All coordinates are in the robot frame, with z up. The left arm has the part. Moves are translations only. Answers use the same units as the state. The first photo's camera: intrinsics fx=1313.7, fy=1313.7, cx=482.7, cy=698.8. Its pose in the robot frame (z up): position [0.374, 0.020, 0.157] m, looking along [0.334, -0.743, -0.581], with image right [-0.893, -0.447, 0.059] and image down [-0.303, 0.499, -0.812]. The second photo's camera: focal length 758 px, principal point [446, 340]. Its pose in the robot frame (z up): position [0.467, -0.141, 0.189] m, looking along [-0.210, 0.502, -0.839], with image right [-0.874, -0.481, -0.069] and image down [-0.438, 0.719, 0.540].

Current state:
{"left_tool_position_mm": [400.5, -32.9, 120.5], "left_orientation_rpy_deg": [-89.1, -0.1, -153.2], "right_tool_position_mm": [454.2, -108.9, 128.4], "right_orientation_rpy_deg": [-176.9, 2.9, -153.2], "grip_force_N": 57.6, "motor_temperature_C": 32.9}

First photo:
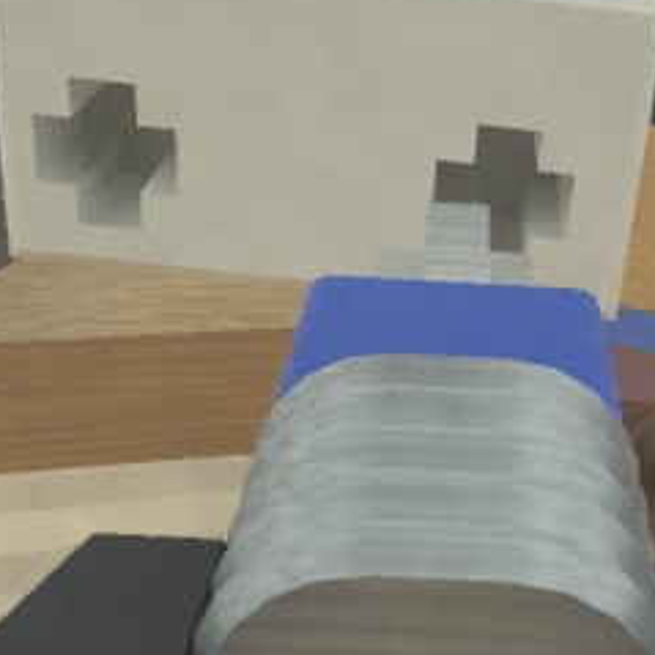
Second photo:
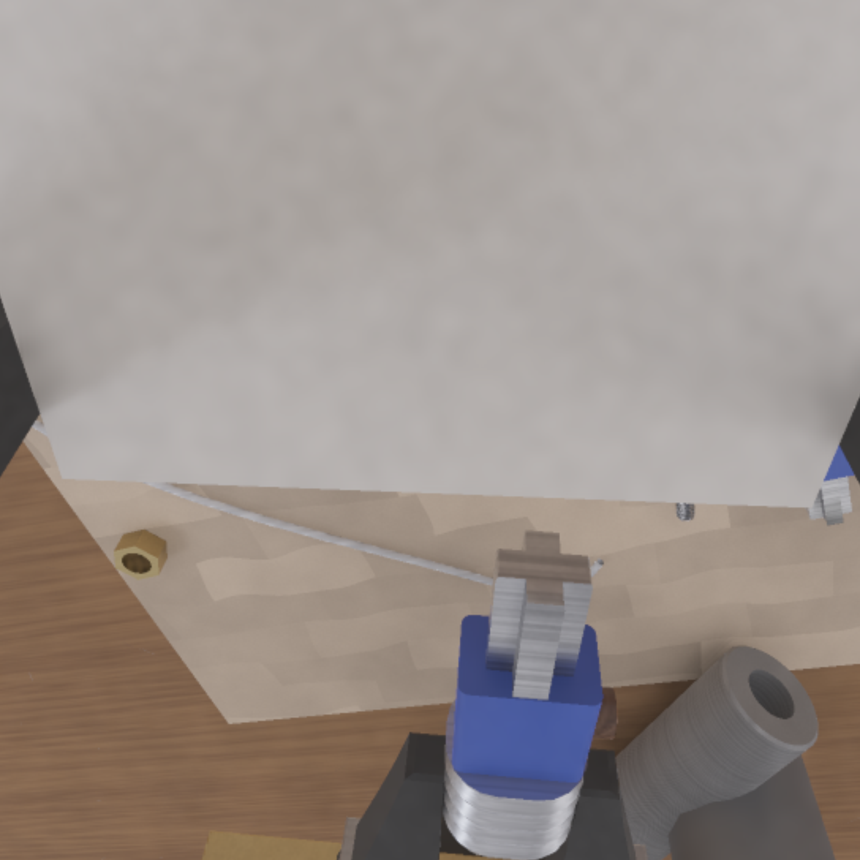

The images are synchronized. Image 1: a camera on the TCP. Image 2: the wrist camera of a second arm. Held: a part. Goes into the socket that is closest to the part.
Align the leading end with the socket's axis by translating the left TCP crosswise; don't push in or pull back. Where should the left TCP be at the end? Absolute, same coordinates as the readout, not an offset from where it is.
[396.6, -34.9, 118.7]
